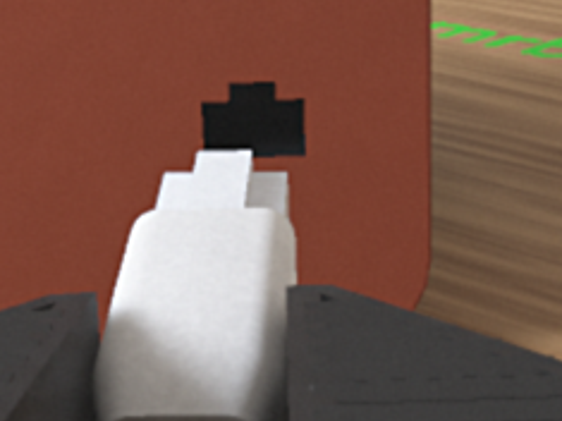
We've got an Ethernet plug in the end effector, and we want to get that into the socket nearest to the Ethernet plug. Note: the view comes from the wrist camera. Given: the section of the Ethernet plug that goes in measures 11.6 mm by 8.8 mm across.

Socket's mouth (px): (253, 129)
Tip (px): (227, 203)
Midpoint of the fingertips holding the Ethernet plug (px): (195, 362)
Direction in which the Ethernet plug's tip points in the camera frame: [0.05, -0.41, 0.91]

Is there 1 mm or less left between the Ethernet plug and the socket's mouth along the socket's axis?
No
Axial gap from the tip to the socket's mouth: 35 mm
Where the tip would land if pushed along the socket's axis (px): (234, 99)

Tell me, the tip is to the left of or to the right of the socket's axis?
Left

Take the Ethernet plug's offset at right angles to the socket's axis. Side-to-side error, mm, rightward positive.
-2 mm

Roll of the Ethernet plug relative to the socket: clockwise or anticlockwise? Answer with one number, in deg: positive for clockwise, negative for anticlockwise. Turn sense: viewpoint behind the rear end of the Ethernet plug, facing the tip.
0

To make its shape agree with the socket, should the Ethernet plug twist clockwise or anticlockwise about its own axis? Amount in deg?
0 deg

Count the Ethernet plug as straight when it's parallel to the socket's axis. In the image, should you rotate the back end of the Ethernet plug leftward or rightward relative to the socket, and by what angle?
Rightward, 2°

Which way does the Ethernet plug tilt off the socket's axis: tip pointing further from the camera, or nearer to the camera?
Nearer

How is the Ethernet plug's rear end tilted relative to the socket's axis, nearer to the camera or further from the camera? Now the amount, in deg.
Further, 5 deg

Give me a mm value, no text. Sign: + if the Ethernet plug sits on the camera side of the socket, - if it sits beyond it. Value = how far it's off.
4

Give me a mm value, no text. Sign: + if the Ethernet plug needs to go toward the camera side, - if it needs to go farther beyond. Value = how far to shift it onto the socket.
-4
